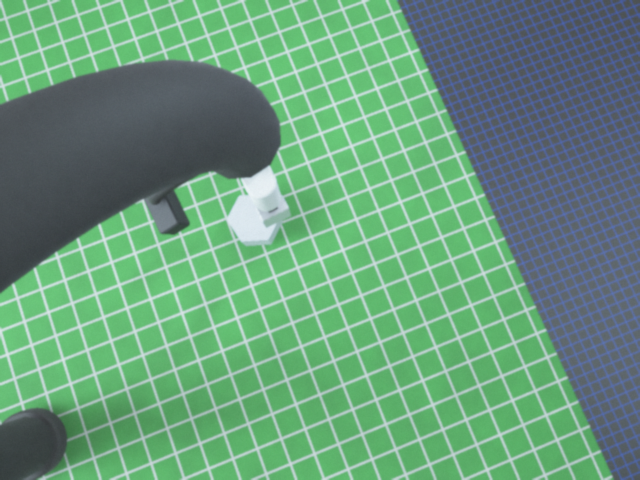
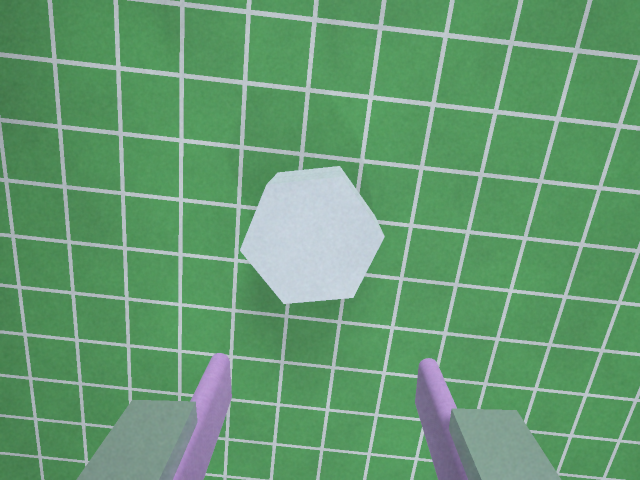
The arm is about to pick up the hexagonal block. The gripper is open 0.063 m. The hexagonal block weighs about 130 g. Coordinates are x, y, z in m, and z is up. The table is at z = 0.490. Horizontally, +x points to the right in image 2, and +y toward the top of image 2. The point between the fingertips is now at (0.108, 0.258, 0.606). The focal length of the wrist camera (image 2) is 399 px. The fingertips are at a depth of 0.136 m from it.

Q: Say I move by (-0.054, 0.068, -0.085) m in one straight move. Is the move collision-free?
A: No.
